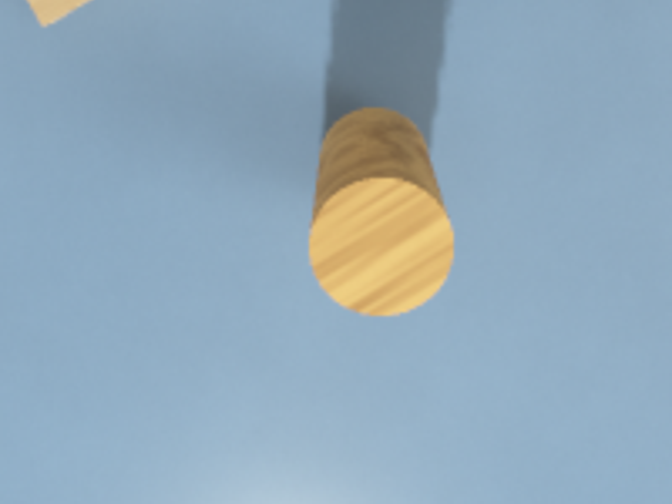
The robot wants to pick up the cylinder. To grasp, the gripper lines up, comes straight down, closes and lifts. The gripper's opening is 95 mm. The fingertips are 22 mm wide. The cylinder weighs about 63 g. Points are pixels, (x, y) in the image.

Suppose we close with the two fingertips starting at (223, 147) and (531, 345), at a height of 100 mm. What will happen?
The fingers miss it, and close on air.
